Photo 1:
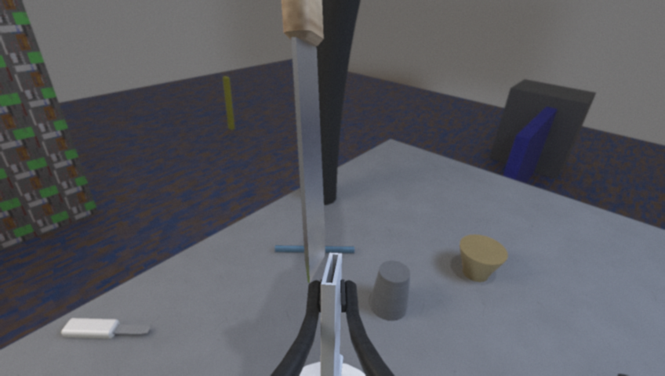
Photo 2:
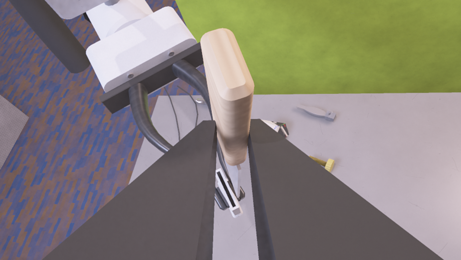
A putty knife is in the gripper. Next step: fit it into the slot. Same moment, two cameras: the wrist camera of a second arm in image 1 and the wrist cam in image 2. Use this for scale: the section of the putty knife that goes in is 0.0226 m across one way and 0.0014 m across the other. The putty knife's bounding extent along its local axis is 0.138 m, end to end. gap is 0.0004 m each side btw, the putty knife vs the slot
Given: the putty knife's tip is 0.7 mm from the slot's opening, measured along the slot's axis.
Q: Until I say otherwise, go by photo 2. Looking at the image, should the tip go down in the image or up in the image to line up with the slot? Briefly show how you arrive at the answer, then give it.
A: Tip at x=232, y=181, slot at x=226, y=189
Gap along the axis ≈ 0.7 mm
Pushed straight in, it lands at x=232, y=181
Its miss has a component of 7.7 px up in the image
Scale that way ≈ 1.66 px/mm
Offset = 7.7 / 1.66 = 4.6 mm
Answer: Down
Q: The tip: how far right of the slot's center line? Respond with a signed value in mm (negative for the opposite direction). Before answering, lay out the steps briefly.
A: Tip at x=232, y=181, slot at x=226, y=189
Gap along the axis ≈ 0.7 mm
Pushed straight in, it lands at x=232, y=181
Its miss has a component of 6.0 px right
Scale that way ≈ 1.65 px/mm
Offset = 6.0 / 1.65 = 3.6 mm
Answer: +3.6
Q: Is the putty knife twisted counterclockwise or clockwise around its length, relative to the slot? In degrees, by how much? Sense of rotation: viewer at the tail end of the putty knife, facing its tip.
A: 6° clockwise
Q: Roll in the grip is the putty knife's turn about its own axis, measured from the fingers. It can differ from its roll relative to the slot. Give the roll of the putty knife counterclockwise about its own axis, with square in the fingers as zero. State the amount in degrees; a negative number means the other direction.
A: +18
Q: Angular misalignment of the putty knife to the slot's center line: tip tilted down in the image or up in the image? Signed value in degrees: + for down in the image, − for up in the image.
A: +2
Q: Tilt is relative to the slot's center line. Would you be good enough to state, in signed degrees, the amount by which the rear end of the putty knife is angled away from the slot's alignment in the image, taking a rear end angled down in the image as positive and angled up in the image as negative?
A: -2°
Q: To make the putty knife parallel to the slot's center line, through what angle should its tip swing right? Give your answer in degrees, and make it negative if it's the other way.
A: +2
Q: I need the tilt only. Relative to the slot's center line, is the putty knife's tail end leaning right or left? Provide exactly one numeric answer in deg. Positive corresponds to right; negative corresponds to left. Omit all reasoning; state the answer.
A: +2
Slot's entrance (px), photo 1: x=332, y=267
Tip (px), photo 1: x=316, y=268
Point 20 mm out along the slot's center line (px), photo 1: x=333, y=213
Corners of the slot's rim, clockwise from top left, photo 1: x=332, y=254, x=338, y=254, x=332, y=283, x=325, y=282
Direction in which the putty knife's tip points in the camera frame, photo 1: [0.04, 0.97, 0.23]
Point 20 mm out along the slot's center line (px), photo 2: x=223, y=184
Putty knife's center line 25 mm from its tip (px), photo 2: x=231, y=171
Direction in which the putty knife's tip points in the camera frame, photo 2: [0.01, 0.34, 0.94]
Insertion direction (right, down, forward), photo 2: [0.05, 0.30, 0.95]
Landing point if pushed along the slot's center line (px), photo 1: x=316, y=269
